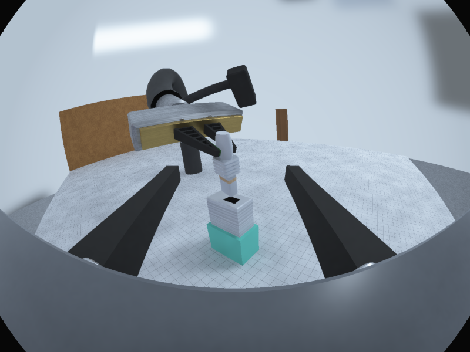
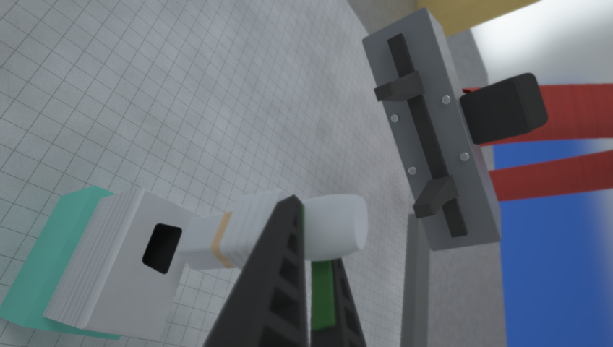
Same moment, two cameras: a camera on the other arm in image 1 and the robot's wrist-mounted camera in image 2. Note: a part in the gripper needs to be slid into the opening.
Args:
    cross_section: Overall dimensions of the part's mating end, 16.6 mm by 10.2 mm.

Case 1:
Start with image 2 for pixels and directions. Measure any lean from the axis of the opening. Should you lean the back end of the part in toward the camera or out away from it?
toward

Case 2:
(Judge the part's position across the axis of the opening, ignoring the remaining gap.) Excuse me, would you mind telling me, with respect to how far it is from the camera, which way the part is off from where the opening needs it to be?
Too far from the camera

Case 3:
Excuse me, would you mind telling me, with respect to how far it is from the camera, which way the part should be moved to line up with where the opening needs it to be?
Nearer the camera

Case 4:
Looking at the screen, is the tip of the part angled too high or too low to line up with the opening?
Too low

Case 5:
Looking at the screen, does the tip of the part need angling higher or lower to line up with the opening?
Higher

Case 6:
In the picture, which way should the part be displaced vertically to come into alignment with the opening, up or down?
Down

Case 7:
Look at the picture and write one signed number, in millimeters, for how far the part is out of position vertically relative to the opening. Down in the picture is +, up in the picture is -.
-1.1 mm

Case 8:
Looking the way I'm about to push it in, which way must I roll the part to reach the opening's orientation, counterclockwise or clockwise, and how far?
Counterclockwise, 12°.

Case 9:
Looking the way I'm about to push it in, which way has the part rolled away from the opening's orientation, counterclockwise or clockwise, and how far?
Clockwise, 12°.
